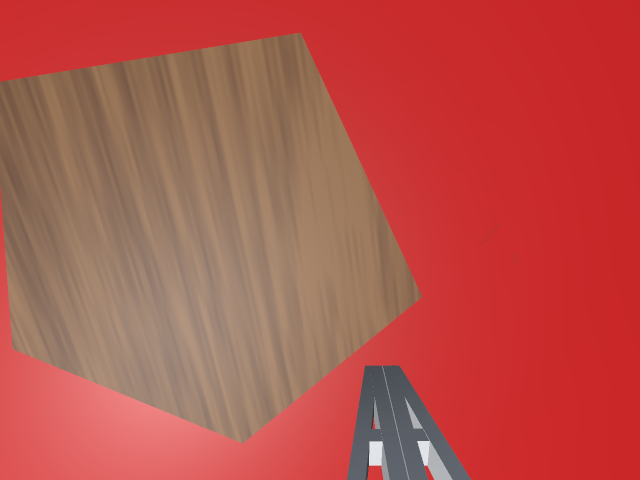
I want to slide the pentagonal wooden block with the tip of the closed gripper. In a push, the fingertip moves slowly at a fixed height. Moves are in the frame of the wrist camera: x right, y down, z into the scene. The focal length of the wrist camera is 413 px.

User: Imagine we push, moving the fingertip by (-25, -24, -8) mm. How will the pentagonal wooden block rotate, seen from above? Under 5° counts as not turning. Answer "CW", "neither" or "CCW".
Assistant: neither
